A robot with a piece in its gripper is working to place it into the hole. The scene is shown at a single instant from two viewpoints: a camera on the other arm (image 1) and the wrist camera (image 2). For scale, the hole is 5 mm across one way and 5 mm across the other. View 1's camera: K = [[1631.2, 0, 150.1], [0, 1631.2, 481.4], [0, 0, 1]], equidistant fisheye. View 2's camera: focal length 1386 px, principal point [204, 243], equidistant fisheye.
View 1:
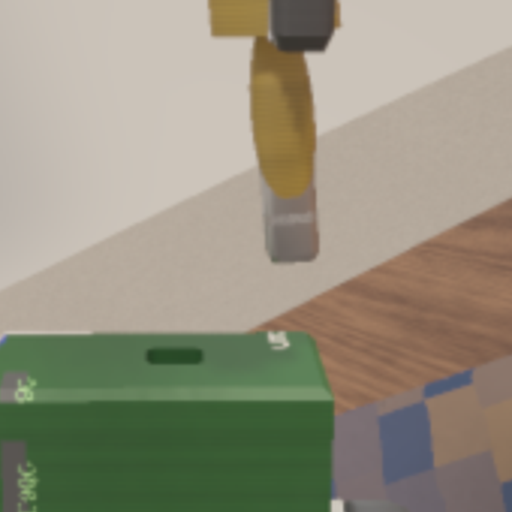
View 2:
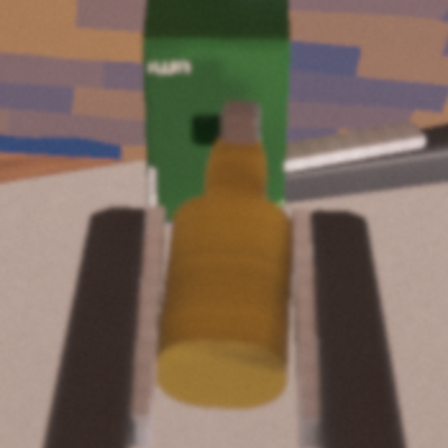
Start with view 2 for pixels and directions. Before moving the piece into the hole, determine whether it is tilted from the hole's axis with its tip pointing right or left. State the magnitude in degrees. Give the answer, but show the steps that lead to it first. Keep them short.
Tip at [241, 112]
30 mm back along its center line: [226, 305]
If it were straight, that would be at [241, 287]
The difference has a component of 14.6 px left
At about 9.88 px/mm, that's 14.6 / 9.88 = 1.5 mm
Its back end leans asin(1.5 / 30) = 3° that way, so its tip points right
=> Right, 3°
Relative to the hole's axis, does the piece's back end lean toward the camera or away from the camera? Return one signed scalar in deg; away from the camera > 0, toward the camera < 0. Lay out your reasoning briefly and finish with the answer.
If it were straight, the piece would be seen about 36° from end-on
It's seen about 41° from end-on
Its back end leans 41 - 36 = 5° away from the camera, so its tip points toward the camera
=> +5
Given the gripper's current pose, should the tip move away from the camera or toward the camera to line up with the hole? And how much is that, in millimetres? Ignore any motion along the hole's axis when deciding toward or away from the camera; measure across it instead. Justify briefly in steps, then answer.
View 2: tip at [241, 112], hole at [210, 130]
View 1: tip at [293, 258], hole at [174, 356]
Let g be the gap along the axis, d the offset away from view 2's camera, and s the offset to the right in view 2
s ≈ 3.8 mm
In view 2 it looks -2.2 mm out along the axis: 0.6 g + 0.8 d - 0.01 s = -2.2
In view 1 it looks 8.3 mm out along the axis: 0.96 g - 0.3 s = 8.3
Solving: g = 9.8 mm, d = -10.1 mm
=> Away, 10.1 mm
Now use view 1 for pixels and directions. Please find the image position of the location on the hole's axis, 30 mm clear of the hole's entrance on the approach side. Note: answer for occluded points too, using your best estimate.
[174, 17]
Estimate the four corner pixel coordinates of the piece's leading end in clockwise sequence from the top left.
[270, 256], [312, 253], [316, 261], [273, 264]
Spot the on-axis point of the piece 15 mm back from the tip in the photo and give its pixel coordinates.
[279, 83]
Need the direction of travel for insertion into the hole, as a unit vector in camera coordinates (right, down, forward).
[0.01, 0.93, 0.37]
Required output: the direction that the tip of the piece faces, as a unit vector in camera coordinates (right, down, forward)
[0.09, 0.94, 0.32]
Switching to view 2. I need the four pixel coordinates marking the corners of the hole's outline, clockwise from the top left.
[190, 113], [230, 114], [230, 146], [190, 145]
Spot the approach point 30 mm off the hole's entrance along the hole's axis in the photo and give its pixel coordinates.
[205, 292]
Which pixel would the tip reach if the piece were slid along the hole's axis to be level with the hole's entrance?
[241, 65]
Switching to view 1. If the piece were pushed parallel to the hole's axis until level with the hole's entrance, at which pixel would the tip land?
[290, 368]
